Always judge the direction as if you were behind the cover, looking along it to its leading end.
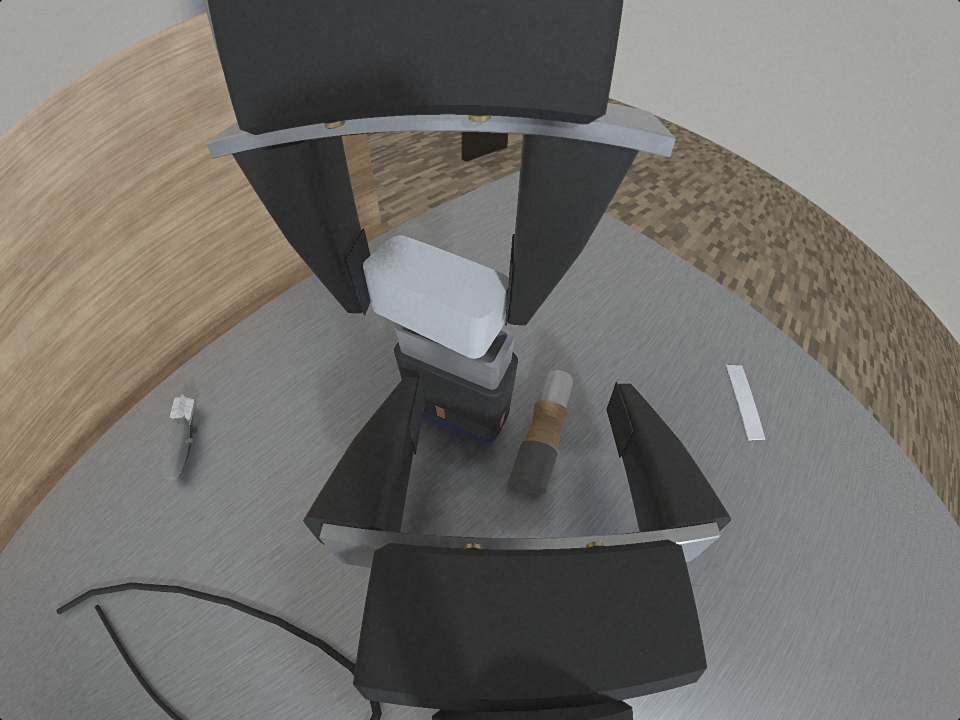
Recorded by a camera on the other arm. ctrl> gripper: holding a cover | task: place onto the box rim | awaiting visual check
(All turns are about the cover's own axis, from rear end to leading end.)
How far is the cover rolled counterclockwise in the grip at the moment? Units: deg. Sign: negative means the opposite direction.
-22
